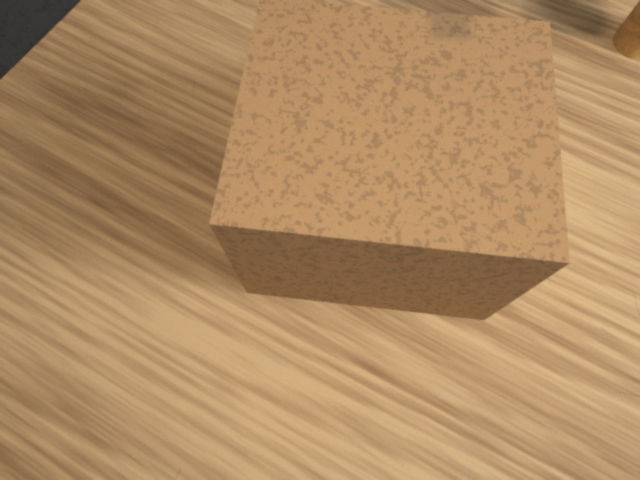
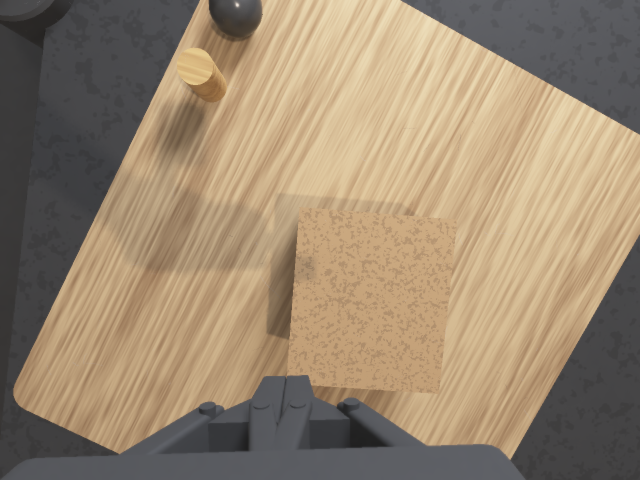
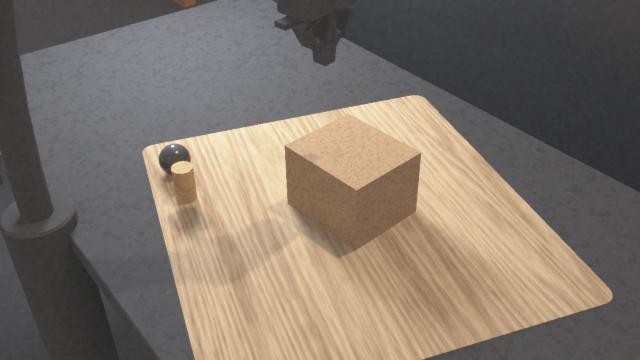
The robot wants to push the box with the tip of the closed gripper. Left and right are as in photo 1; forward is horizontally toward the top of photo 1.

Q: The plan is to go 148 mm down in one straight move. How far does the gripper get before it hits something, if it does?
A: About 136 mm
